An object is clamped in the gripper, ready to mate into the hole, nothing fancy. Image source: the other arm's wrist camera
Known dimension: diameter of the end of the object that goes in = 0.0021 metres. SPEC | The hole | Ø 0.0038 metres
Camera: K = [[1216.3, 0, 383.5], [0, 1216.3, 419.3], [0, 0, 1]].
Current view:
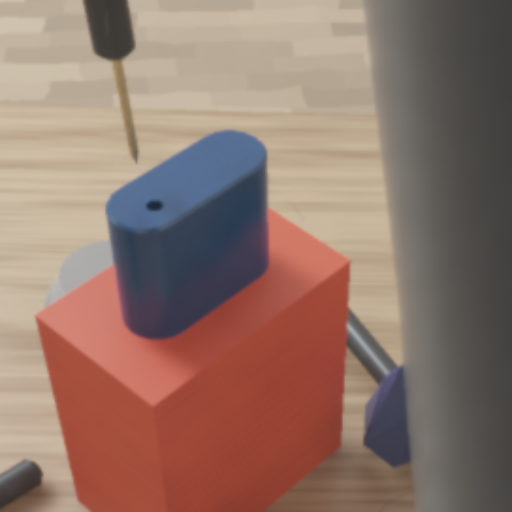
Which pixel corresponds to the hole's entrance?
x=154, y=205
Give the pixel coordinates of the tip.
x=136, y=163
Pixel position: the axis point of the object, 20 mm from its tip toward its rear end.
x=122, y=89
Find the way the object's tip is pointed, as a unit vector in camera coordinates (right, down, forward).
[-0.01, 0.61, 0.79]
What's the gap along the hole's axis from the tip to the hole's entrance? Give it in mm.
6.0 mm
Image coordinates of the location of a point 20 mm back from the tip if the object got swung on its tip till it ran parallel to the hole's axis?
x=127, y=88
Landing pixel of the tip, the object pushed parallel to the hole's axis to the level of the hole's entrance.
x=139, y=184
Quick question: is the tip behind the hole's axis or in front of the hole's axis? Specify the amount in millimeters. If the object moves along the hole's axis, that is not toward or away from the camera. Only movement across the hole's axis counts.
7.9 mm behind
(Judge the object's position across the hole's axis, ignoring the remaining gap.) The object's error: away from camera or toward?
Away from the camera.
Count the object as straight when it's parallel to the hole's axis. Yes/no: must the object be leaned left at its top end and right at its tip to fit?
no
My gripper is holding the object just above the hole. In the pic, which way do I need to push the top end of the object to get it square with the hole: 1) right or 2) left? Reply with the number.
1
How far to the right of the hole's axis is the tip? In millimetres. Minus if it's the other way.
-2.9
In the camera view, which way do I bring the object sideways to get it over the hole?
To the right
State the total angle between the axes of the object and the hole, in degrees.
3
